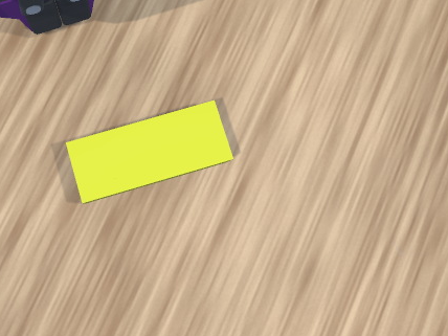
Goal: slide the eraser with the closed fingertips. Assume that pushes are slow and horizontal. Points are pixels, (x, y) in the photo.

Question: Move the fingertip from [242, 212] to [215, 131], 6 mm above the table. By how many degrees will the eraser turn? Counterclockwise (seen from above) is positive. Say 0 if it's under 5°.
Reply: 31
